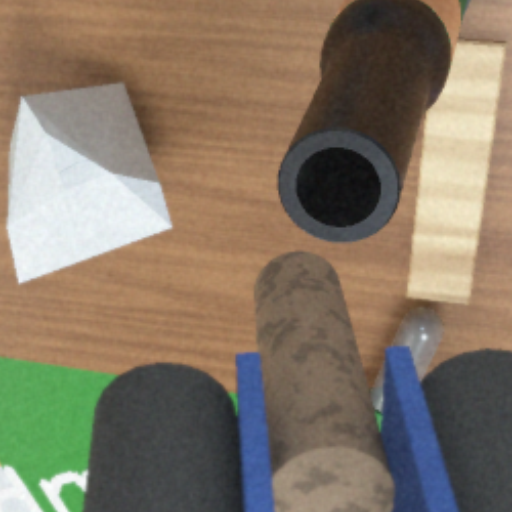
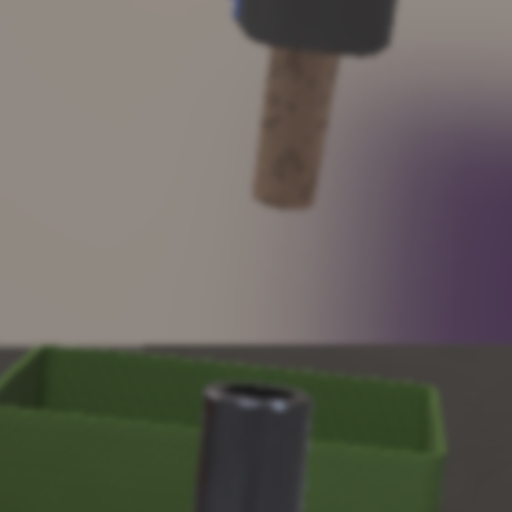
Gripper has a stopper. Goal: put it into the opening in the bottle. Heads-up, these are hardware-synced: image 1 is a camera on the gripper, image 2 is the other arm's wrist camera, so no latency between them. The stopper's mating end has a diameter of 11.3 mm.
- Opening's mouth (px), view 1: (337, 188)
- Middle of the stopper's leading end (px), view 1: (297, 290)
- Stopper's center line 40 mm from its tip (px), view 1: (329, 494)
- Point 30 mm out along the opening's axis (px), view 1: (299, 291)
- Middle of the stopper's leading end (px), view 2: (282, 198)
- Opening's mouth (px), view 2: (258, 392)
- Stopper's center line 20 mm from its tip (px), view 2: (300, 82)
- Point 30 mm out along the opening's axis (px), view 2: (276, 207)
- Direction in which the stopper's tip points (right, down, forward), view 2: [-0.14, 0.97, 0.20]
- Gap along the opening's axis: 31.5 mm
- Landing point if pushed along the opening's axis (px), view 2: (264, 392)
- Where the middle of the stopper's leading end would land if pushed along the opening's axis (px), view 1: (337, 181)
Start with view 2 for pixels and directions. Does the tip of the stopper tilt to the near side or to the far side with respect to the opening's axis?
Far side
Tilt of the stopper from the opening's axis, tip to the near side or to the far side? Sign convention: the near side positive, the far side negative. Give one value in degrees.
-15
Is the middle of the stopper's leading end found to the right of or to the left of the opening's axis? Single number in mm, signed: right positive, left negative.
1.0
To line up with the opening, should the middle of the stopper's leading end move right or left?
Left
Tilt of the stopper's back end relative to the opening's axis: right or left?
Right
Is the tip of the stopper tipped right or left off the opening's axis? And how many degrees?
Left, 3°
